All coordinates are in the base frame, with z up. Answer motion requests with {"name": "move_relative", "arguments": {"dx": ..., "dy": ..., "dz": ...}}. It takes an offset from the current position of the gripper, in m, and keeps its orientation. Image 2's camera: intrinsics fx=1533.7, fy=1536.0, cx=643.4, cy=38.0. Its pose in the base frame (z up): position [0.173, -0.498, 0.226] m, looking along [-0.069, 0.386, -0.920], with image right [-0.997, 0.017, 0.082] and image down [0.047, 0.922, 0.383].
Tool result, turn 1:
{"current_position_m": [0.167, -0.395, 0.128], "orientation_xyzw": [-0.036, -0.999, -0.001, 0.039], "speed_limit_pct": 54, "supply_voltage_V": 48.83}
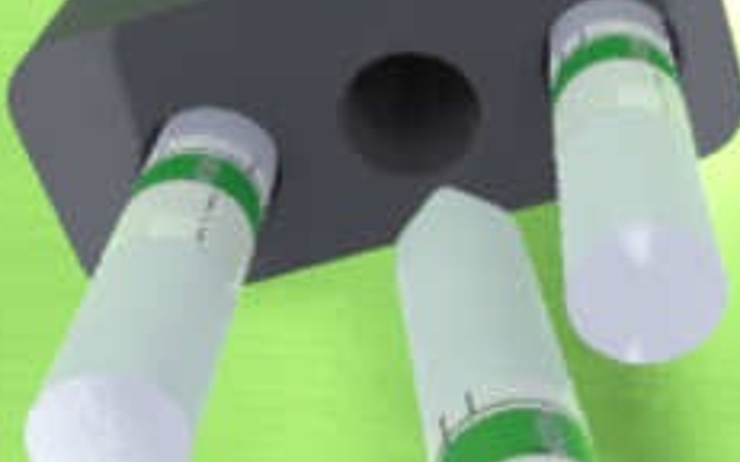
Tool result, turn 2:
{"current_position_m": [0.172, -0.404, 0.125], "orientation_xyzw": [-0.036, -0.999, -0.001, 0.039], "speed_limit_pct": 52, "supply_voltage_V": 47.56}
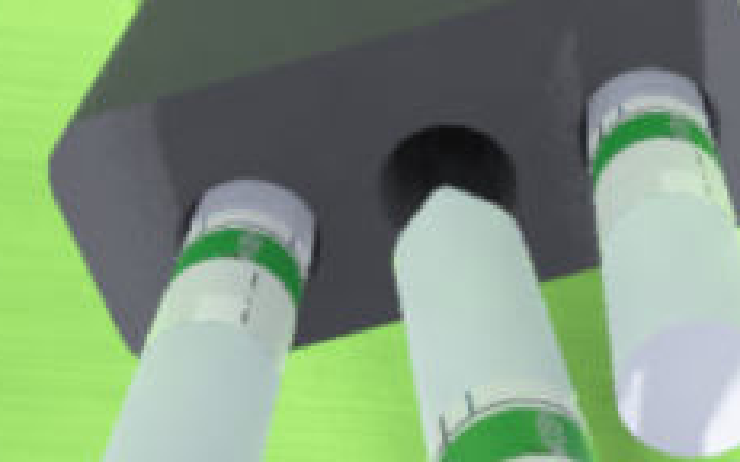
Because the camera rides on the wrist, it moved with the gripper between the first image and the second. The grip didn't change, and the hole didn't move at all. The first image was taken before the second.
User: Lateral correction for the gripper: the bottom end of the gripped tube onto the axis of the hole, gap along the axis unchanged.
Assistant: {"name": "move_relative", "arguments": {"dx": 0.000, "dy": 0.000, "dz": 0.000}}
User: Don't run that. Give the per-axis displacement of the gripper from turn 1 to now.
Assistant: [0.005, -0.009, -0.003]
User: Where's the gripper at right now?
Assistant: [0.172, -0.404, 0.125]
